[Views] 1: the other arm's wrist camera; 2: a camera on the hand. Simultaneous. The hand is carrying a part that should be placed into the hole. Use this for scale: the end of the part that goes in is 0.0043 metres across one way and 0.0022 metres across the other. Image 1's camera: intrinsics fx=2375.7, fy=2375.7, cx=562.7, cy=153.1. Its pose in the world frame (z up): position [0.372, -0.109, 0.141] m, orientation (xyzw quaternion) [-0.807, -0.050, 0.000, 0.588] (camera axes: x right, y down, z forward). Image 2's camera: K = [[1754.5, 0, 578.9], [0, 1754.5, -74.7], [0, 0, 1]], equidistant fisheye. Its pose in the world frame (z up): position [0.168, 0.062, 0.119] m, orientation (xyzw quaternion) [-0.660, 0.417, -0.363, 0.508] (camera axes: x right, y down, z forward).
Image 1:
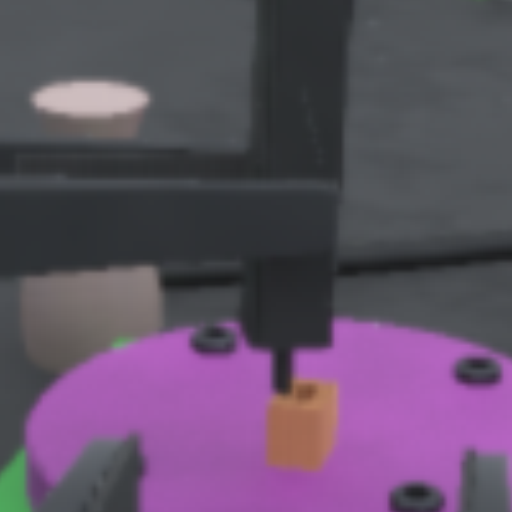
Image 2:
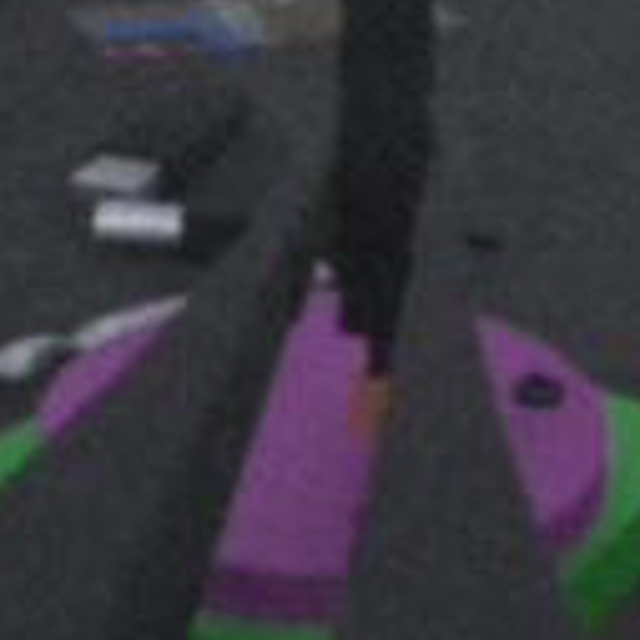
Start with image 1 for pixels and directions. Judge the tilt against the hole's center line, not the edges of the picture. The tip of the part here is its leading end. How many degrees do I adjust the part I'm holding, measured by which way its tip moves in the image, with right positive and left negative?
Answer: 2°

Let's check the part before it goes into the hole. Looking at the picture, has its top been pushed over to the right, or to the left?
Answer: Right

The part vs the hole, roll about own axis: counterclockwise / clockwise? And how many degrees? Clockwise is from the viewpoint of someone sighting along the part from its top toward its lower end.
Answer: Can't tell exactly from this view: probably between 10° counterclockwise and 43° counterclockwise. I'd look again from closer, or from another side.

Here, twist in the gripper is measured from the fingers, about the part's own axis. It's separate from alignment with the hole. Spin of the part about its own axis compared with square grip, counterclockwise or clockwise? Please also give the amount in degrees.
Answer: Can't tell exactly from this view: somewhere between 23° clockwise and 10° counterclockwise. A closer look or another angle would help.

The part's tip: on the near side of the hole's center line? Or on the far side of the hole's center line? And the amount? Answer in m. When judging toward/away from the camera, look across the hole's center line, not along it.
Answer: Far side, 0.0006 m
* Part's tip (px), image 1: x=281, y=388
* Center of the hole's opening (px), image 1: x=303, y=393
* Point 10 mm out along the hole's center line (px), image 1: x=305, y=314
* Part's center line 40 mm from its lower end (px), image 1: x=300, y=62
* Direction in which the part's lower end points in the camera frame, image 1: [-0.09, 0.95, 0.29]
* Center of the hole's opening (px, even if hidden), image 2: x=395, y=367
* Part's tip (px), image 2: x=382, y=375
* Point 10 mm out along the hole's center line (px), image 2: x=396, y=289
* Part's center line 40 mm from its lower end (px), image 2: x=387, y=33
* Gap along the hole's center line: 0.0002 m
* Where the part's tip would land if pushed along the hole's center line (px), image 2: x=382, y=376
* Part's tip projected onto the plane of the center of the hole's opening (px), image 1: x=281, y=390
